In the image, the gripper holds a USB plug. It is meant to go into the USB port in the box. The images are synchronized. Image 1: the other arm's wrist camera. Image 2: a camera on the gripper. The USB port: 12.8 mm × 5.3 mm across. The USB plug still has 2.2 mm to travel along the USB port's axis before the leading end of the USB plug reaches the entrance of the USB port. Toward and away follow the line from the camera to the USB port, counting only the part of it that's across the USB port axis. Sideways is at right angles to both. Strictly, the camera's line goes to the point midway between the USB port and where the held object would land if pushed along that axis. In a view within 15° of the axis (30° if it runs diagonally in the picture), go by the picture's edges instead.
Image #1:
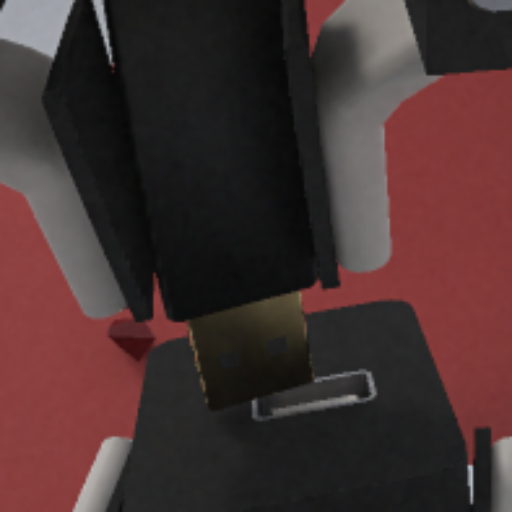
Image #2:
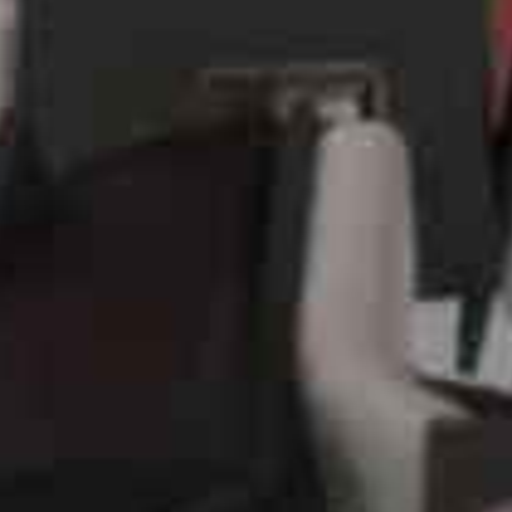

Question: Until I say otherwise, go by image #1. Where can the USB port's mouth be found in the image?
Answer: (312, 395)

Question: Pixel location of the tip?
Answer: (259, 388)

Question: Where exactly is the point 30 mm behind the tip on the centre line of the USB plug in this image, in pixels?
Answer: (209, 120)

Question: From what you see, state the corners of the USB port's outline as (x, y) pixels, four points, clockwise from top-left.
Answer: (256, 392), (365, 372), (372, 397), (257, 418)

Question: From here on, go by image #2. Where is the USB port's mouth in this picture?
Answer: (292, 105)

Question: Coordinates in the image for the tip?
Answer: (214, 118)

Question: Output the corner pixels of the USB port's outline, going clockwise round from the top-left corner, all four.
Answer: (207, 76), (373, 69), (378, 134), (214, 141)

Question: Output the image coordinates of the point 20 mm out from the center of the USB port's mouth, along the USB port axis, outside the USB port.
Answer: (251, 218)

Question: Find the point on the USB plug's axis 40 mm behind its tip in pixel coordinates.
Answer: (92, 401)

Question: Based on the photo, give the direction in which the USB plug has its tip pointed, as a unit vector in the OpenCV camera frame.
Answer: [-0.04, -0.37, 0.93]

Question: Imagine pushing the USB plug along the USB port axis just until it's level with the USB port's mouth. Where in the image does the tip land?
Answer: (219, 108)

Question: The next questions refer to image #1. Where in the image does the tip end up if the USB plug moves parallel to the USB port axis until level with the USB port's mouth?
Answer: (262, 404)

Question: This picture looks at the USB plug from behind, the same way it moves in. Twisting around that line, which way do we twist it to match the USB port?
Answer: Clockwise.

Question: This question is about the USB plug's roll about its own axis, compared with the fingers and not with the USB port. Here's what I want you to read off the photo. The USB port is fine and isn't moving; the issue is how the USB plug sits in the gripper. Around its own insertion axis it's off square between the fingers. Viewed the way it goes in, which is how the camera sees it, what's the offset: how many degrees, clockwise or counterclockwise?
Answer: 13 degrees counterclockwise

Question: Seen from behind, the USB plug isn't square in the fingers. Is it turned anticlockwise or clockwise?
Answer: anticlockwise

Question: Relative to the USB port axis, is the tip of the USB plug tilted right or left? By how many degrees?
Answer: Left, 1°
